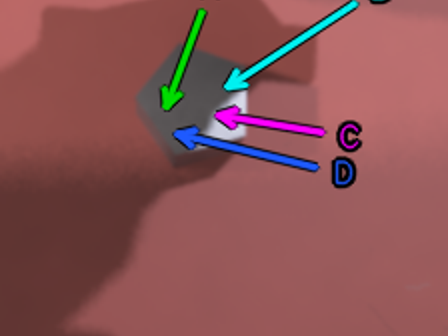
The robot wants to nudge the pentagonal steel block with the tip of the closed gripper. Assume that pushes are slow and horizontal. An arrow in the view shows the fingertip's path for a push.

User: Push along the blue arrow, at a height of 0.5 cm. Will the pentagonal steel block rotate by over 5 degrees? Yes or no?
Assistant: Yes

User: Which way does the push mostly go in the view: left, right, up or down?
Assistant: left

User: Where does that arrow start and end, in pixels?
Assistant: From (315, 167) to (178, 134)
